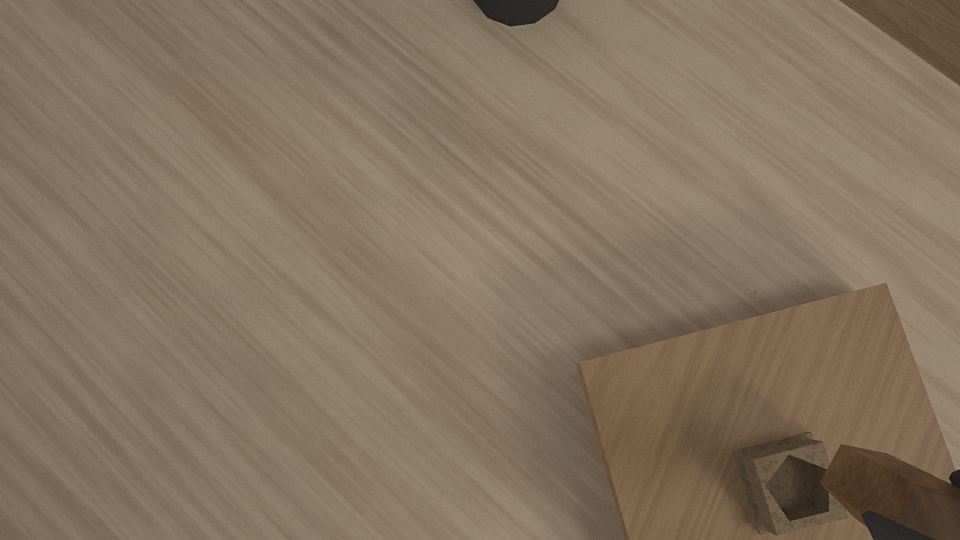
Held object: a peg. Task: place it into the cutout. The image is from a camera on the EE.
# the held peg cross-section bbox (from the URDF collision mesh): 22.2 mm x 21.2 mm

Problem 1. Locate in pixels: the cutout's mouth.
(800, 488)
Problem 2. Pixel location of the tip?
(857, 477)
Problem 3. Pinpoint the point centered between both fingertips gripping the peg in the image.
(919, 515)
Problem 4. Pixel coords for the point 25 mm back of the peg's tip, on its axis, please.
(894, 500)
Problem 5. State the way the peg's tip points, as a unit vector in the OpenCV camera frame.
[0.12, 0.04, 0.99]
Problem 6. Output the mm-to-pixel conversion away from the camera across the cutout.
2.9
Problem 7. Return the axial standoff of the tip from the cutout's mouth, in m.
0.0383
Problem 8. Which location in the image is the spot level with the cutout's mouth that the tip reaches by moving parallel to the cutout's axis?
(810, 464)
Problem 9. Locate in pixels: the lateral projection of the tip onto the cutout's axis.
(845, 505)
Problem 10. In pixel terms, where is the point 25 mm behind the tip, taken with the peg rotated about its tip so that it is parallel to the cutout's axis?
(898, 488)
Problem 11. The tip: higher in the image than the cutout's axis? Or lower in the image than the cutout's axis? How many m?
0.0092 m higher
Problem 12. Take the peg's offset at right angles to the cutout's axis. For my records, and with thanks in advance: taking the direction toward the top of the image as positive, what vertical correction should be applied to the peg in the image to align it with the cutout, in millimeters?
-9.2 mm
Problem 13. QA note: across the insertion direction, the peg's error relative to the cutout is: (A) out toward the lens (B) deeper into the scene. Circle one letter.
B
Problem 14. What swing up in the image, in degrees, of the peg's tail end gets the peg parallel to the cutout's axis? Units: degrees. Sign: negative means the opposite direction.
8
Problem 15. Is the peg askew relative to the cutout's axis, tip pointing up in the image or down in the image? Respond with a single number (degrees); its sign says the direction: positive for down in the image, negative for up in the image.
-8
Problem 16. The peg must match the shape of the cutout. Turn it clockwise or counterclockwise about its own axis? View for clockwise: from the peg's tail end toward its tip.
Clockwise
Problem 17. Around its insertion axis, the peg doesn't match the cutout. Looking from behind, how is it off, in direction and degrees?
Counter-clockwise by 10°
